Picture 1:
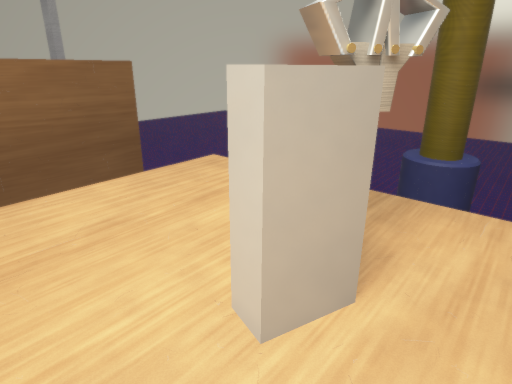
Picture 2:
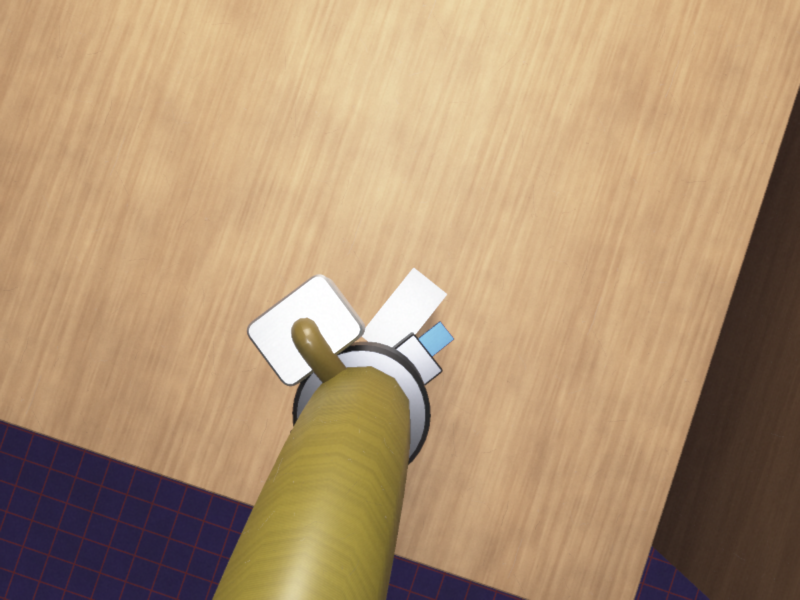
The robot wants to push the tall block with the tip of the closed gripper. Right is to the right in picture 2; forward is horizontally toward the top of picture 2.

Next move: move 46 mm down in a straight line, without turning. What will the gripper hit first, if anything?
The tall block
